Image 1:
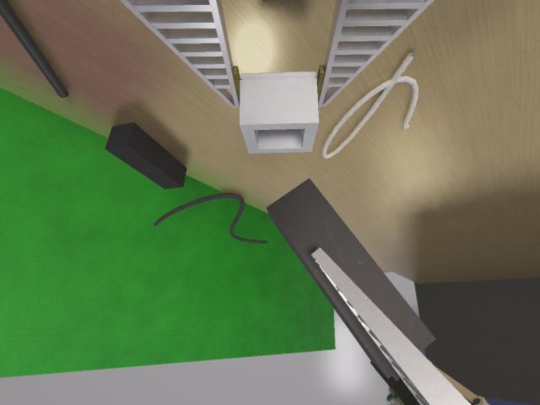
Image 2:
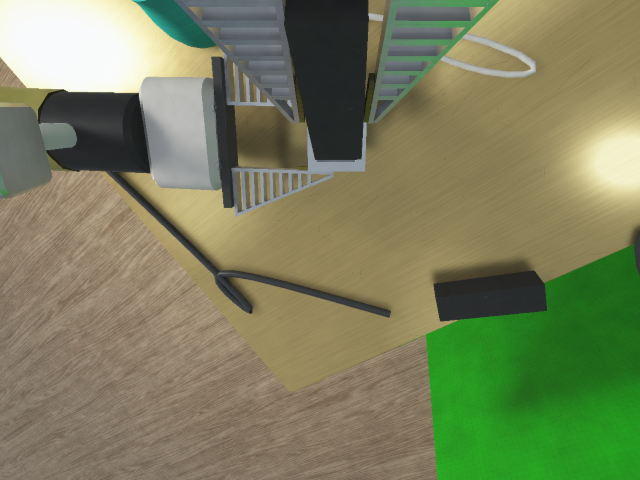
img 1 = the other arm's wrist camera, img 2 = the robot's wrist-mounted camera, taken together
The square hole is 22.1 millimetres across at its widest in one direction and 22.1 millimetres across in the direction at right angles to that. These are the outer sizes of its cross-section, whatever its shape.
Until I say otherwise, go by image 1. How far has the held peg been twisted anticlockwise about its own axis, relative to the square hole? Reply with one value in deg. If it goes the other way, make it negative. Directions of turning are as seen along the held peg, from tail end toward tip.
0
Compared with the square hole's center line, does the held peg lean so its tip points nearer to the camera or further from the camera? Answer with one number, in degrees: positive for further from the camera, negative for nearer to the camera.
4
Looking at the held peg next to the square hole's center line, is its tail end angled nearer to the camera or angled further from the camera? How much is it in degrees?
Nearer, 4°
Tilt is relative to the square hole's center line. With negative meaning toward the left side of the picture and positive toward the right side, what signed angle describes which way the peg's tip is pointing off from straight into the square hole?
-34°
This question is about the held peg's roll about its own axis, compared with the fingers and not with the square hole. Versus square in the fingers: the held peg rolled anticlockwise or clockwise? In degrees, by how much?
Clockwise, 1°
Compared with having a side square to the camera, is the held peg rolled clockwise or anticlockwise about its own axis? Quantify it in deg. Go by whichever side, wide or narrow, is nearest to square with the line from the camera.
Clockwise, 9°
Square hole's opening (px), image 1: (279, 139)
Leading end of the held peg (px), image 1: (288, 199)
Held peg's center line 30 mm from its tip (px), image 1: (329, 255)
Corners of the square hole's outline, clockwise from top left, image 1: (253, 130), (304, 128), (301, 148), (258, 149)
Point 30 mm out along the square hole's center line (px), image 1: (281, 202)
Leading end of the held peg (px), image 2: (338, 139)
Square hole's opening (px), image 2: (336, 142)
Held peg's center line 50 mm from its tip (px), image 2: (332, 59)
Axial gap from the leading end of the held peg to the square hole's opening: 28.6 mm
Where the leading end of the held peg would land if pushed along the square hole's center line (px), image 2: (337, 135)
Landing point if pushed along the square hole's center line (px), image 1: (286, 140)
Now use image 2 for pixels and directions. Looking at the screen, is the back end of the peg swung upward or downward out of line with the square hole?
upward
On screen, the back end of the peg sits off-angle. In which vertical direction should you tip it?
Down
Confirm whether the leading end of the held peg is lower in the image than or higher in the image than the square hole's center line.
Higher
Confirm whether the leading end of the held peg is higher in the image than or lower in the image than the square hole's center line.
Higher
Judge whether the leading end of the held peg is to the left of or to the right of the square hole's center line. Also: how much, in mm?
Right, 0.3 mm
